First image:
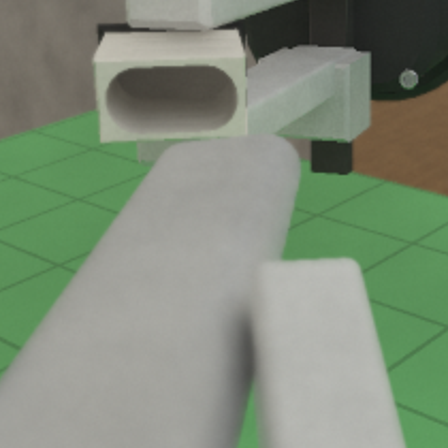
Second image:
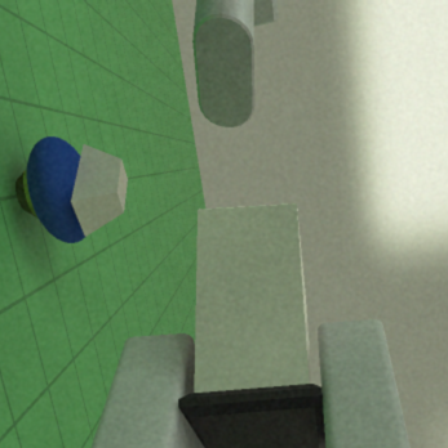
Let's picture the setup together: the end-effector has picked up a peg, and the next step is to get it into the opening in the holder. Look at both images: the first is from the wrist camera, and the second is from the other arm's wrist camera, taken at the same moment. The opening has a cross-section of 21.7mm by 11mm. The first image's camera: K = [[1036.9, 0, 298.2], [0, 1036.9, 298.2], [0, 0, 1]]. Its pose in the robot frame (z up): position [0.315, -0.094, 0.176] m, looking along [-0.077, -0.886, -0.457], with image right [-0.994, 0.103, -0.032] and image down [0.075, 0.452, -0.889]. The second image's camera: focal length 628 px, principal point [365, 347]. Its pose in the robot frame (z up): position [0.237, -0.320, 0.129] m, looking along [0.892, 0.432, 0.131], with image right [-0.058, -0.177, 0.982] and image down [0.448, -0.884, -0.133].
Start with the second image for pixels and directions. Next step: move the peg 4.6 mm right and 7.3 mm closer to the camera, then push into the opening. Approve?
No. That move goes the wrong way. Swing the peg's tail end 10° closer to the camera, pivoting on its tip. Turn it 6° clockwise, as seen from its tail end. Shift the peg 4.6 mm right and 7.3 mm farther from the camera. Then push it straight in.
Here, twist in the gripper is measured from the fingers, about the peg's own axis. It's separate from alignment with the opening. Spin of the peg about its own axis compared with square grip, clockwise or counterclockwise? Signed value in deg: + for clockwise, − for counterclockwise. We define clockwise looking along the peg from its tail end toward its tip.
-6
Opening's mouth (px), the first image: [172, 99]
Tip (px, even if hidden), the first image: [228, 171]
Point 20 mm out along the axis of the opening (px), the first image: [170, 128]
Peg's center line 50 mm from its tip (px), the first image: [159, 318]
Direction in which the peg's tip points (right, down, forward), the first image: [0.07, -0.39, 0.92]
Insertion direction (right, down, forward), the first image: [-0.10, -0.38, 0.92]
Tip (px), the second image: [225, 76]
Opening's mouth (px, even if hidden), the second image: [257, 254]
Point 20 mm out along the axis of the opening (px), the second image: [254, 159]
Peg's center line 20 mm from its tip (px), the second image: [227, 17]
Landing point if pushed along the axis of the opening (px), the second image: [226, 225]
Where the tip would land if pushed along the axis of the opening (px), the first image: [220, 120]
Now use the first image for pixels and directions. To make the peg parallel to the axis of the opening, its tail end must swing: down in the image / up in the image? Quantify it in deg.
0°
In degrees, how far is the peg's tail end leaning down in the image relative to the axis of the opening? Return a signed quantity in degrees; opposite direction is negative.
0
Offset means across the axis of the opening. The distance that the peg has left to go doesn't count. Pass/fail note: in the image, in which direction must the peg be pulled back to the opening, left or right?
Left
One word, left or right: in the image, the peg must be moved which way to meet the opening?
left
